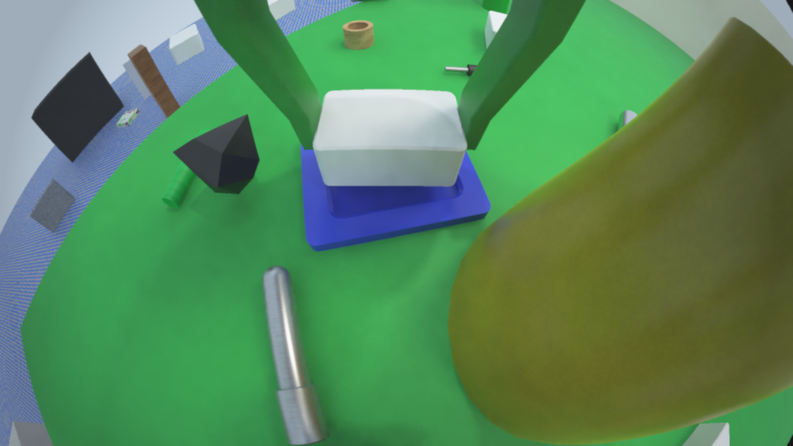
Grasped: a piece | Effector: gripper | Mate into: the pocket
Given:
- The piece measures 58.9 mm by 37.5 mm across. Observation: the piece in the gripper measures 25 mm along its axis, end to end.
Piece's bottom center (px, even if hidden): (389, 154)
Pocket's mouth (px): (390, 170)
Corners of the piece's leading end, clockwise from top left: (334, 129), (444, 130), (453, 186), (325, 185)
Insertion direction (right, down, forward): [0.00, 0.46, 0.89]
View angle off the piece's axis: 41°
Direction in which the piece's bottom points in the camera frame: [-0.01, 0.46, 0.89]
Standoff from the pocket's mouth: 8 mm
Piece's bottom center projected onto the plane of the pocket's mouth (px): (389, 164)
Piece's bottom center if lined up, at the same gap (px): (390, 160)
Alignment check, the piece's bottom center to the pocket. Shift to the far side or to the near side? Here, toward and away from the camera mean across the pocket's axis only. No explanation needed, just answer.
Near side
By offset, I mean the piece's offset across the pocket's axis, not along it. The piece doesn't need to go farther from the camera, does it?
No, it doesn't.
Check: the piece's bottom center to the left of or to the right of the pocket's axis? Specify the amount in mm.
1 mm left
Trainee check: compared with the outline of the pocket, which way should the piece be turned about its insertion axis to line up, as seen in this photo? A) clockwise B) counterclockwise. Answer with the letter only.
B
